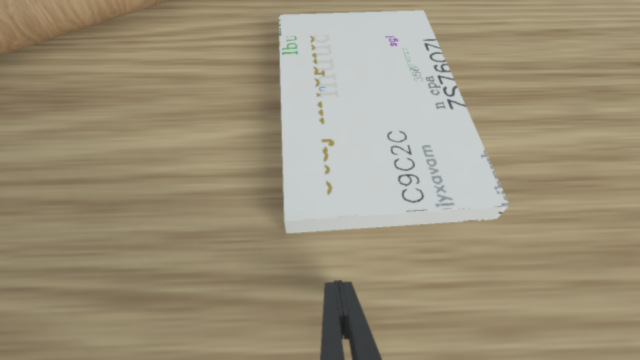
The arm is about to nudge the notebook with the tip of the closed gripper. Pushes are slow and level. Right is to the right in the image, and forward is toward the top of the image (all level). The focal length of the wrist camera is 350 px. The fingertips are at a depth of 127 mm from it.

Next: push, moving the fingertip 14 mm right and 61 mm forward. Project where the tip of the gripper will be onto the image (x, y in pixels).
(364, 157)

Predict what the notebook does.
It slides along with almost no turn.

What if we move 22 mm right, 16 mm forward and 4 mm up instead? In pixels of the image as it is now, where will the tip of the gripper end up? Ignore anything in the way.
(393, 244)

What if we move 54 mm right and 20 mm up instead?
(511, 273)
